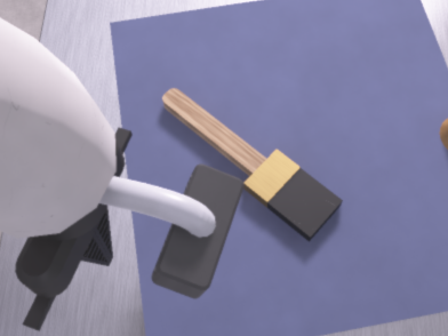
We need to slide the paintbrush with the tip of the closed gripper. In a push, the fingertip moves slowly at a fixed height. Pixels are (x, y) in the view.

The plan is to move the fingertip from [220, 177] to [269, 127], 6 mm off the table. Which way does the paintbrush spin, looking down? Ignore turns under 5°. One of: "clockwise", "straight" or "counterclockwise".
clockwise
